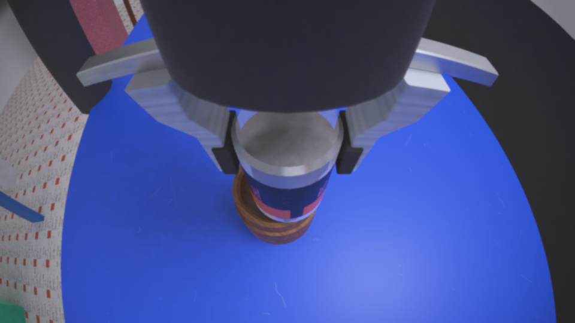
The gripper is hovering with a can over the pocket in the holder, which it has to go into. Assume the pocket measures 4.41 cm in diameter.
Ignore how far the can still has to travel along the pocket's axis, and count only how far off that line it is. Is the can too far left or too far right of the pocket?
right
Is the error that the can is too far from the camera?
No
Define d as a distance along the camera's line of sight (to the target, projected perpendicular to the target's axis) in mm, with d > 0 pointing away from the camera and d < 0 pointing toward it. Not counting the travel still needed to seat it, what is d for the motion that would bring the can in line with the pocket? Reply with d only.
6.4
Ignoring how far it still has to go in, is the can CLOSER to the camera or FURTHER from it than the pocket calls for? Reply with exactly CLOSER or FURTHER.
CLOSER
